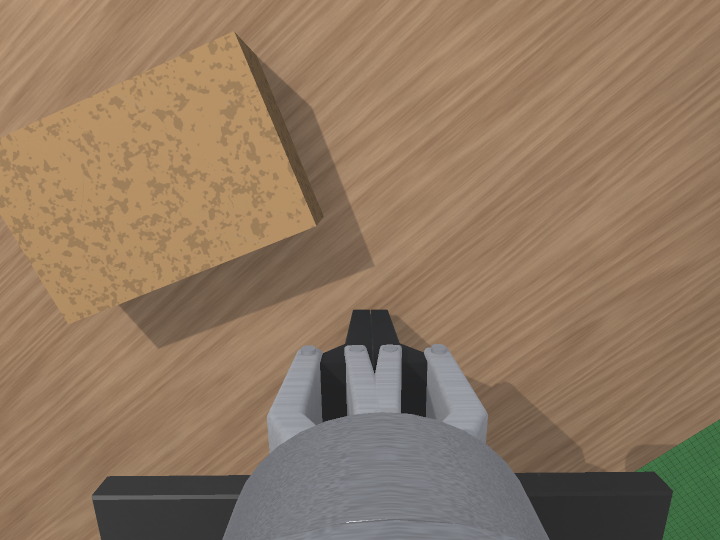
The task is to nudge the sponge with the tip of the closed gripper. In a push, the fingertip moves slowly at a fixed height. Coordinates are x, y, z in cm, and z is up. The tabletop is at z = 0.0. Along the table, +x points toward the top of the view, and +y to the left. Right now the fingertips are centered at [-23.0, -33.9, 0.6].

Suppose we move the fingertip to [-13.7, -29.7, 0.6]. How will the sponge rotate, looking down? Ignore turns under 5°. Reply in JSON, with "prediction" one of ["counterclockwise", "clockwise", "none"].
{"prediction": "counterclockwise"}
